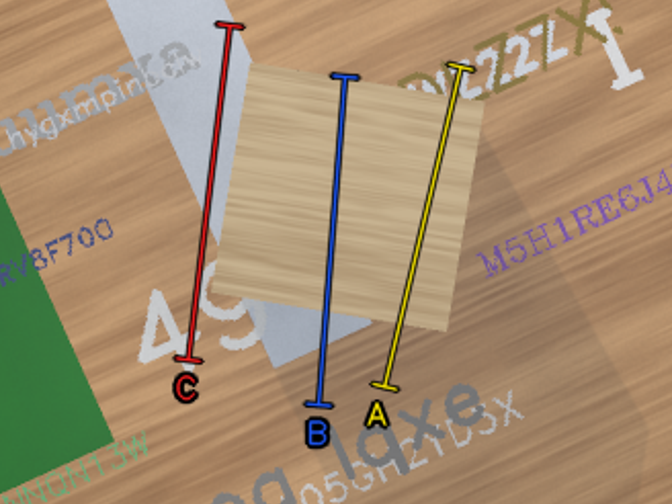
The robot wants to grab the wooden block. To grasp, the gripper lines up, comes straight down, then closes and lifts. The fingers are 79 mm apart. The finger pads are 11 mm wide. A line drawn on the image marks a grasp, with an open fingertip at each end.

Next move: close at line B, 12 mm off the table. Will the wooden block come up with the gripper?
Yes
